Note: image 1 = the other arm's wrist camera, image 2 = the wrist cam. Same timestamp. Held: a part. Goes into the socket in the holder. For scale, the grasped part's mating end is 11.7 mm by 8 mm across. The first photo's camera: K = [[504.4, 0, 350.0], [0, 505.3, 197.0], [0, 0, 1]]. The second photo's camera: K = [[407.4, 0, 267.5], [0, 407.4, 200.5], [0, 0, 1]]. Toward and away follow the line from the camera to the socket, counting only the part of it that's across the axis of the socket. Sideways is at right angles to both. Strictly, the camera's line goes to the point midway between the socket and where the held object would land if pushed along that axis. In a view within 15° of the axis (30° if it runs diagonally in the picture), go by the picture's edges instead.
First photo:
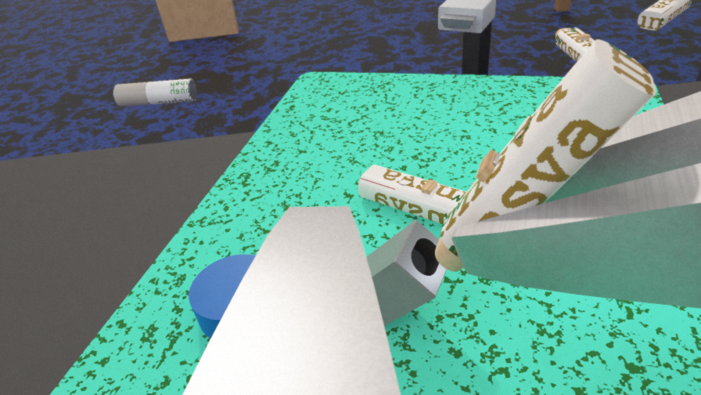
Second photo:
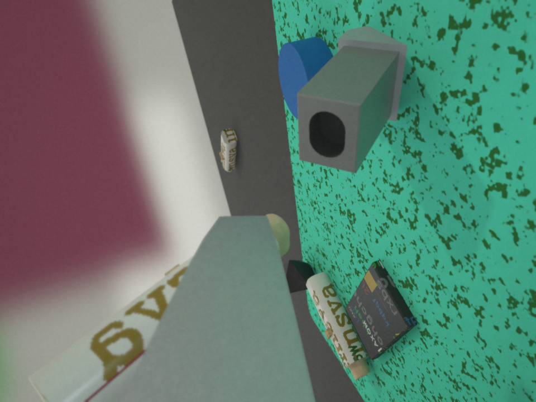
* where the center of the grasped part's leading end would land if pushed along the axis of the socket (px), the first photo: (398, 286)
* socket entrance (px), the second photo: (326, 135)
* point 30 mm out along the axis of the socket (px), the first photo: (497, 209)
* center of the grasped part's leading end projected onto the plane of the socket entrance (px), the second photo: (313, 181)
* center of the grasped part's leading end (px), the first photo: (450, 254)
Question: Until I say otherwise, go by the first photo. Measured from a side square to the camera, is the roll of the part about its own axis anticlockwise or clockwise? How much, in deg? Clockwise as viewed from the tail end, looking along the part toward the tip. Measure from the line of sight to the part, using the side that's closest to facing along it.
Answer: anticlockwise, 14.7°
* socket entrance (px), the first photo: (426, 256)
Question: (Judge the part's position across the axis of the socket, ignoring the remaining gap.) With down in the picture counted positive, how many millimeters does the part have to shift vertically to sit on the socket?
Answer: -2.9 mm
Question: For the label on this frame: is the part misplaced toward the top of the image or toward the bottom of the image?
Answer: Bottom
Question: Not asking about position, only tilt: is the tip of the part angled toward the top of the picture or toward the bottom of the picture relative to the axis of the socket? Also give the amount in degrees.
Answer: down, 11.7°
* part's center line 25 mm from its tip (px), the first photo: (512, 187)
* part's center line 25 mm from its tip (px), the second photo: (203, 295)
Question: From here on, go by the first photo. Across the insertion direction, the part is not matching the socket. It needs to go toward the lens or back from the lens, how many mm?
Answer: Back from the lens, 16.1 mm.
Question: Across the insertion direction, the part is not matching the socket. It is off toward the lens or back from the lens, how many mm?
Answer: Toward the lens, 16.1 mm.
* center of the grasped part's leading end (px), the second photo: (277, 232)
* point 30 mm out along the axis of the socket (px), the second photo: (270, 208)
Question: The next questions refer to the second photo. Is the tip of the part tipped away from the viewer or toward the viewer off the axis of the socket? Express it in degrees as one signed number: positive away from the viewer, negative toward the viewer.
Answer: 0.1
